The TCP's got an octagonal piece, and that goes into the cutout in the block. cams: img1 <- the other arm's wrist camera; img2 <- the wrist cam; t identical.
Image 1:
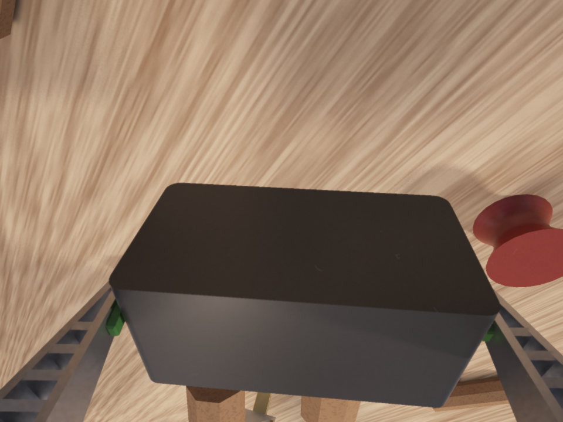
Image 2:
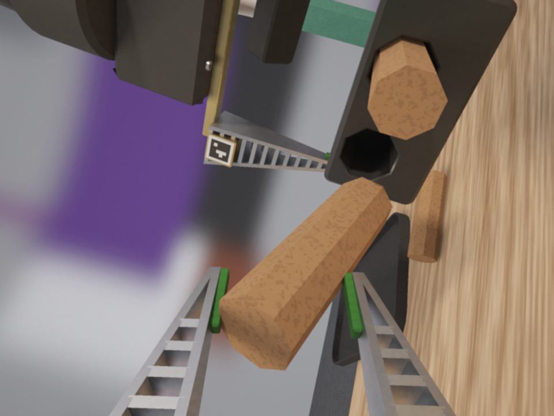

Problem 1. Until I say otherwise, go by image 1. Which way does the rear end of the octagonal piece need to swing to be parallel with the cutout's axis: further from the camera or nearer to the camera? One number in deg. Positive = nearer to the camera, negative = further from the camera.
-17

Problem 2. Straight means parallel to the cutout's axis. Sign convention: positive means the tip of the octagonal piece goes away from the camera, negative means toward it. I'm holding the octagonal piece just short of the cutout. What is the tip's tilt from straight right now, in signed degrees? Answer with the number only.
17

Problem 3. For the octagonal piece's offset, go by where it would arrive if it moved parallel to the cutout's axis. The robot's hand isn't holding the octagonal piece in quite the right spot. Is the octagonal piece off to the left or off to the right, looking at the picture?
It's off to the left.

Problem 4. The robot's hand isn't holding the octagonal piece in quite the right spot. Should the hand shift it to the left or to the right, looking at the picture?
It should shift it to the right.

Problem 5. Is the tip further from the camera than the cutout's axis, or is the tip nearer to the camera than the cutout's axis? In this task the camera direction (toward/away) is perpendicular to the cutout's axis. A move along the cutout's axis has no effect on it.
Further

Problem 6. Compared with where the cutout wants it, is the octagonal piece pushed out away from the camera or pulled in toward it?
Pushed out

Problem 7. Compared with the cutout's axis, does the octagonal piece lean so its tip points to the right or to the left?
Right

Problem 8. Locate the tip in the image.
(215, 379)

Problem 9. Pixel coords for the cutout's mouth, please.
(223, 341)

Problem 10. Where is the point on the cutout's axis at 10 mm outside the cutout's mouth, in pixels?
(225, 357)

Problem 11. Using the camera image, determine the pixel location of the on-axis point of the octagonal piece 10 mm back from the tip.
(216, 399)

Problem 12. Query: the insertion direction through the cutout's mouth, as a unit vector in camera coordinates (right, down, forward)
[0.01, -0.80, -0.60]

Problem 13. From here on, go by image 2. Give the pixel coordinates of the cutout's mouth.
(368, 156)

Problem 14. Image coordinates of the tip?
(363, 203)

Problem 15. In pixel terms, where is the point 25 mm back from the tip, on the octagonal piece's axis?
(339, 232)

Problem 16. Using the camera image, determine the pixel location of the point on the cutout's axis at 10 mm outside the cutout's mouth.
(367, 166)

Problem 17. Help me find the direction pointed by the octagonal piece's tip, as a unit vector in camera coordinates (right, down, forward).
[0.53, -0.42, 0.73]

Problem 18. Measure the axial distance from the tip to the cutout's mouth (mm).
30.5

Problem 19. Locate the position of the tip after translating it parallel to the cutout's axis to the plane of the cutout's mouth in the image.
(367, 168)

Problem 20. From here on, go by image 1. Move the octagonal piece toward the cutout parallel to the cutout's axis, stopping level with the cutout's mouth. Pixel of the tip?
(206, 335)
